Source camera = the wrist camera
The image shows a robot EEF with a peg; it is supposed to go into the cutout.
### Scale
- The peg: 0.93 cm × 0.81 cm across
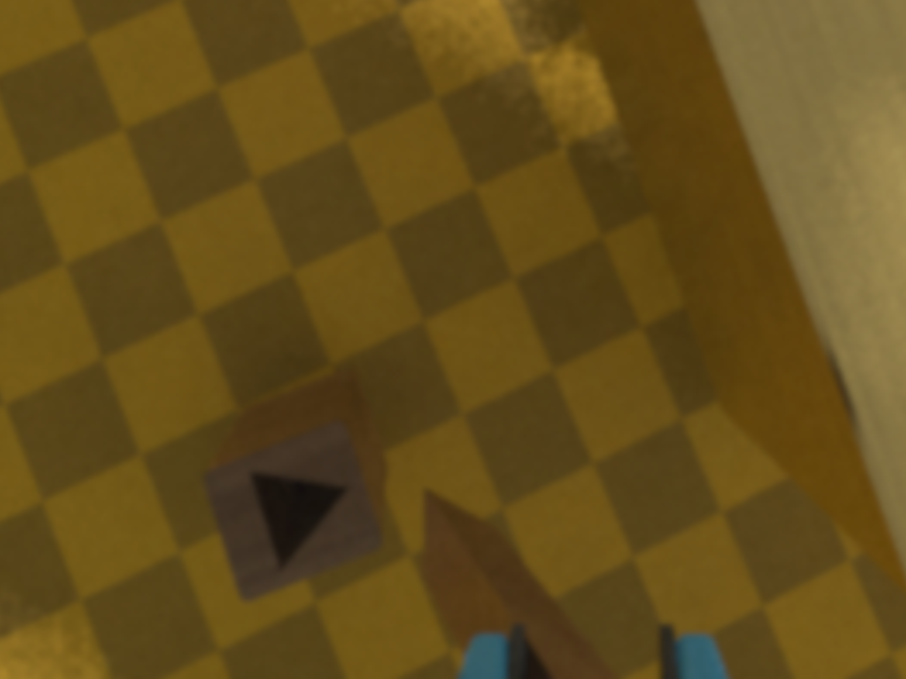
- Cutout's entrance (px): [293, 510]
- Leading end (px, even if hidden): [446, 528]
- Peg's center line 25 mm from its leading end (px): [483, 584]
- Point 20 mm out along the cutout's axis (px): [277, 562]
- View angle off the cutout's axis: 14.2°
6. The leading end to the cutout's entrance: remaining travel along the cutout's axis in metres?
Can't tell exactly when looking along the axis: probably 0.0000 to 0.0110 m. A look from the side would help.
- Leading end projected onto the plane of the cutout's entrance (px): [445, 519]
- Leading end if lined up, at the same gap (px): [290, 519]
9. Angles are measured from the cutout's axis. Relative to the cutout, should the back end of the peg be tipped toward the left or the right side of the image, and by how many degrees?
Toward the left side, 6.9 degrees
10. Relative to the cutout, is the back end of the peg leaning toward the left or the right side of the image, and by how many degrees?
Toward the right side, 6.9 degrees
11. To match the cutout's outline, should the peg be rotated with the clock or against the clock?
against
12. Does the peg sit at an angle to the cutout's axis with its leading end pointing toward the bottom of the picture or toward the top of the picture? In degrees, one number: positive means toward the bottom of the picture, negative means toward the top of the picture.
+2.8
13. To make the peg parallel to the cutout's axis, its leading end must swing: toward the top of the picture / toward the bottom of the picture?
Up
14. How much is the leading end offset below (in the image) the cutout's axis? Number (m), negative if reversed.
+0.0015
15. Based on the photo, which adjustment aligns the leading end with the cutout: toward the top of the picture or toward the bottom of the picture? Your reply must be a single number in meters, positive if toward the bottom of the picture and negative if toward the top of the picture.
-0.0015
